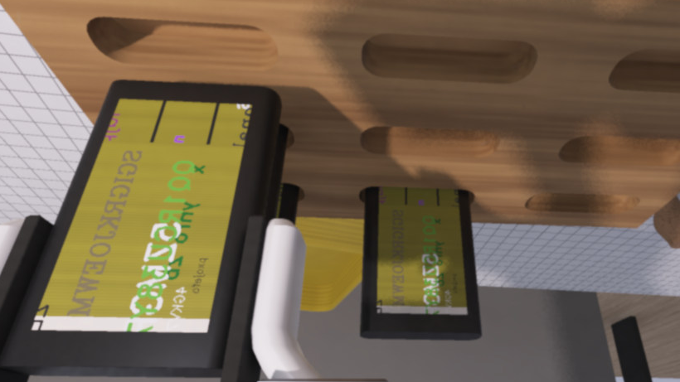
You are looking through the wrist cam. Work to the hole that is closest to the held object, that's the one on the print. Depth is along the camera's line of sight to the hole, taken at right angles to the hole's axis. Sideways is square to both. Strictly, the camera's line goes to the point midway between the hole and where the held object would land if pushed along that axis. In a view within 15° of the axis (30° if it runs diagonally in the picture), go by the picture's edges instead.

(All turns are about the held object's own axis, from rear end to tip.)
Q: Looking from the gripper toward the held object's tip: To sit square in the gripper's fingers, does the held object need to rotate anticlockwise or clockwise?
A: Anticlockwise
